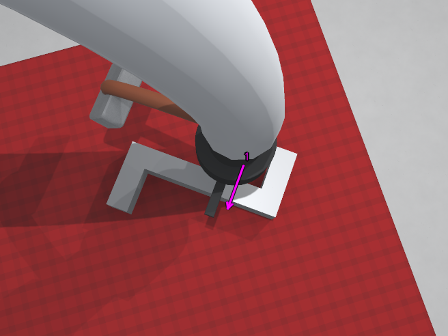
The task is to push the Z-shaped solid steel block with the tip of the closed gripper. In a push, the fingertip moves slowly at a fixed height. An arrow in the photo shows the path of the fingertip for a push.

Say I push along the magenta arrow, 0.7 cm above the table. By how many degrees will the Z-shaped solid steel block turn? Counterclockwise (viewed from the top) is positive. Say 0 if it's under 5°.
-22
